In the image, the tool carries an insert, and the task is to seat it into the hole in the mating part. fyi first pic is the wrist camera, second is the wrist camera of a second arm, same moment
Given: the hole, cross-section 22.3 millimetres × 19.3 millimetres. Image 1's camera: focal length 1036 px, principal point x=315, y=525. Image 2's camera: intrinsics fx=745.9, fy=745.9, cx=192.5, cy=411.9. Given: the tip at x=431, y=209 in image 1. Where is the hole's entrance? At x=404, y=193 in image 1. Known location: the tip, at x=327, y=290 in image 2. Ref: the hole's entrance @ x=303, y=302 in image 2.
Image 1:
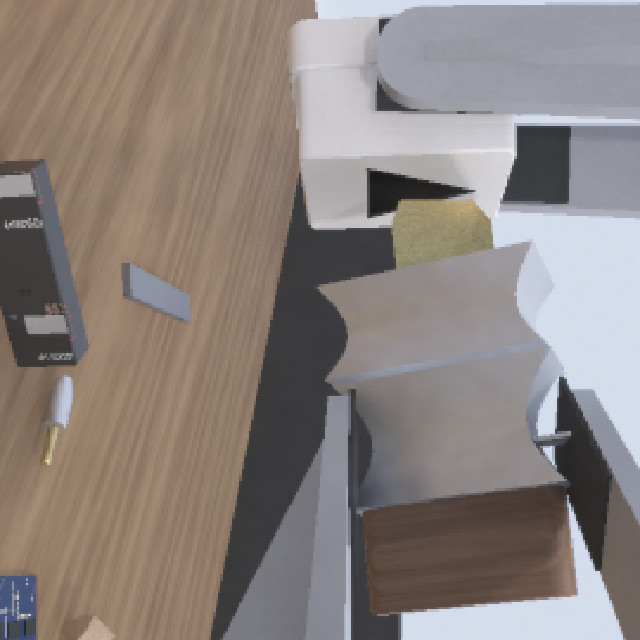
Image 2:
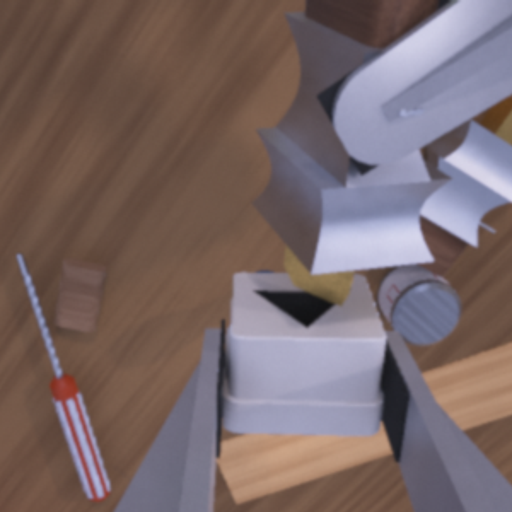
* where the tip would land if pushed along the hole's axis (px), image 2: x=325, y=311
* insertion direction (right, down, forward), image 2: [0.01, 0.84, 0.54]
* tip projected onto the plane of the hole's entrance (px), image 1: x=430, y=182
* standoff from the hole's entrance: 5.1 mm
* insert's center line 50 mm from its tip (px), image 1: x=460, y=482
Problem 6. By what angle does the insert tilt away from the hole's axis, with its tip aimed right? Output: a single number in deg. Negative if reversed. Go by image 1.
-4.4
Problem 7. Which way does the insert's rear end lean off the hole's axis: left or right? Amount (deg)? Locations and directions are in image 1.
right, 4.4°
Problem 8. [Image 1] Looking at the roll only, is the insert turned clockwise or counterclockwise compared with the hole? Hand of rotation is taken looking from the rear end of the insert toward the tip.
counterclockwise
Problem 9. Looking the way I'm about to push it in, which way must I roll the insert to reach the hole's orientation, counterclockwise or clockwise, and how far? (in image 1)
Clockwise, 17.5°.
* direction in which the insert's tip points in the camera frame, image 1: [-0.09, -0.99, 0.11]
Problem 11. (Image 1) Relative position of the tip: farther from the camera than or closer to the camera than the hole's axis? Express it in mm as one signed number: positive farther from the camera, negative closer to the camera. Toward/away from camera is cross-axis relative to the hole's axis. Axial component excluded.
-4.6
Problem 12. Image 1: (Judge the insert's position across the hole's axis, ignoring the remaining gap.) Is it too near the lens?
Yes
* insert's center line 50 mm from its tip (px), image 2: x=360, y=48
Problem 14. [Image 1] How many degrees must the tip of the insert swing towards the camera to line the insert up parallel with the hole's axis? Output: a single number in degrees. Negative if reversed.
1.2
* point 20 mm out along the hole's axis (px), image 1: x=406, y=299
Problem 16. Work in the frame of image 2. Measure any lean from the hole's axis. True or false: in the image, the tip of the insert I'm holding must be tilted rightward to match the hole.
True
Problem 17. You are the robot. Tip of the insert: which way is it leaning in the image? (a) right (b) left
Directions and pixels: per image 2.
b
